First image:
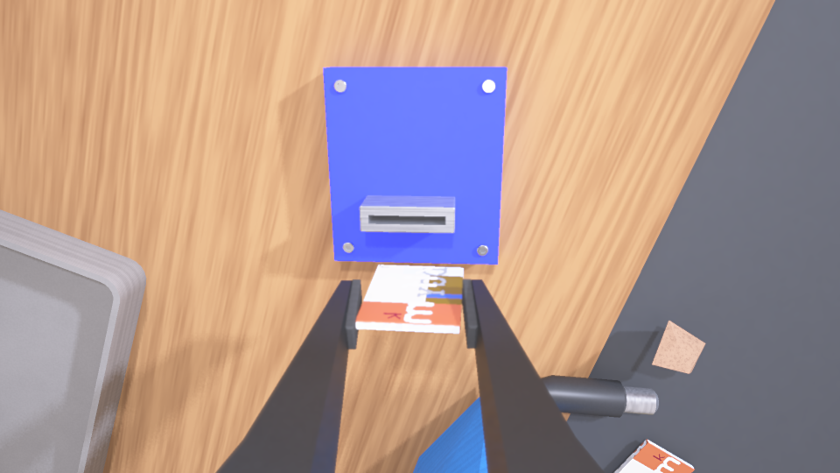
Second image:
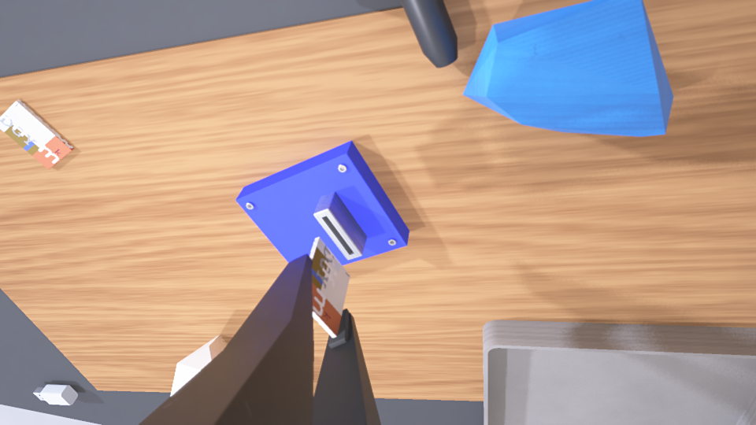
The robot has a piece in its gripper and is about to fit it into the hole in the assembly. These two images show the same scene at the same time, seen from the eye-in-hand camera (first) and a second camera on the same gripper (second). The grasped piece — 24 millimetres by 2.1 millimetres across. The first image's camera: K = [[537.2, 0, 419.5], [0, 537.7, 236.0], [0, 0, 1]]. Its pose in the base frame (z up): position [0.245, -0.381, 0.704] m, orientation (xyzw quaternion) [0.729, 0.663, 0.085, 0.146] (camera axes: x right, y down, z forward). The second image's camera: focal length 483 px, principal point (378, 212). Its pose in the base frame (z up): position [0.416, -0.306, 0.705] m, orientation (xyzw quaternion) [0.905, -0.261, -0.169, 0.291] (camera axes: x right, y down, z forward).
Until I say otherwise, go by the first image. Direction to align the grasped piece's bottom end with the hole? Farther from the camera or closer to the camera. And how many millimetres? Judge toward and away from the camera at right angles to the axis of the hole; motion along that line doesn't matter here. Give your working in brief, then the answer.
The first image: leading end at (420, 269), hole at (406, 220)
The second image: leading end at (333, 257), hole at (338, 236)
Let g be the gap along the axis, d the offset away from the first image's camera, and s the offset to the right in the first image
s ≈ 7.5 mm
In the first image it looks 12.1 mm out along the axis: 0.31 g + 0.95 d - 0.07 s = 12.1
In the second image it looks 9.0 mm out along the axis: 0.69 g - 0.4 d - 0.61 s = 9.0
Solving: g = 23.0 mm, d = 5.8 mm
So: closer, 5.8 mm
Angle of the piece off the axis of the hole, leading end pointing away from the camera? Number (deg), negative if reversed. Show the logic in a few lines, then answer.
Leading end at (420, 269)
30 mm back along its center line: (408, 323)
If it were straight, that would be at (411, 319)
The difference has a component of 4.2 px farther from the camera
At about 3.87 px/mm, that's 4.2 / 3.87 = 1.1 mm
Its rear end leans asin(1.1 / 30) = 2° that way, so its leading end points closer to the camera
So: -2
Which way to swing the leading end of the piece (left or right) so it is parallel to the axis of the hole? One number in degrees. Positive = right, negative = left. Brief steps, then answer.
Leading end at (420, 269)
30 mm back along its center line: (408, 323)
If it were straight, that would be at (411, 319)
The difference has a component of 2.4 px left
At about 4.34 px/mm, that's 2.4 / 4.34 = 0.6 mm
Its rear end leans asin(0.6 / 30) = 1° that way, so its leading end points right
So: -1
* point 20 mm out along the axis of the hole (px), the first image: (400, 241)
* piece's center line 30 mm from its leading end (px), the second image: (318, 314)
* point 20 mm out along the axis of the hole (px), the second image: (328, 266)
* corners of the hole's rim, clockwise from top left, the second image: (321, 217), (326, 215), (354, 253), (349, 255)
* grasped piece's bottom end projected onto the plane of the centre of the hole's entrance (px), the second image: (344, 222)
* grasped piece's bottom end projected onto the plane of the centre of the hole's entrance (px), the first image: (425, 242)
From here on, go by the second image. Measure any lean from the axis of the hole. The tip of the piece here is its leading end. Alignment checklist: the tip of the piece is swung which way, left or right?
left
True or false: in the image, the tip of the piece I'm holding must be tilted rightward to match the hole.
True
